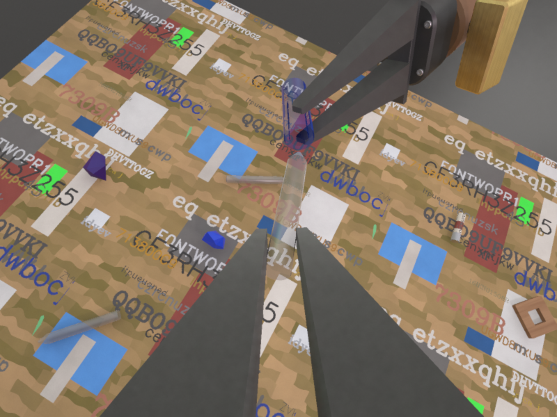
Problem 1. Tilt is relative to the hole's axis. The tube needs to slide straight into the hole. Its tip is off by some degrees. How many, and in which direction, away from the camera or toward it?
5 degrees, away from the camera.
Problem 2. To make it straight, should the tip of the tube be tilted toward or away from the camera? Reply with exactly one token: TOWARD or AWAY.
TOWARD
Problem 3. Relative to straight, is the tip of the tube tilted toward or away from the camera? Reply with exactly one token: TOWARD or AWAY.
AWAY
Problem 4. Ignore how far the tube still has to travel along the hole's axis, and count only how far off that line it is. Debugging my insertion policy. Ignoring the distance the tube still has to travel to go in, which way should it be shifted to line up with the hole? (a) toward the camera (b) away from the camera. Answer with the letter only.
a
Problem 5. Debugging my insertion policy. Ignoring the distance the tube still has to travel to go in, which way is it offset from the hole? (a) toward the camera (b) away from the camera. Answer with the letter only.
b
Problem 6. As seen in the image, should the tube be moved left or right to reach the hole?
Right
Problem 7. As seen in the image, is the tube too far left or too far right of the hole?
Too far left
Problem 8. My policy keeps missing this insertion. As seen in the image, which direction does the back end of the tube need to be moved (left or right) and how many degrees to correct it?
Right, 9 degrees
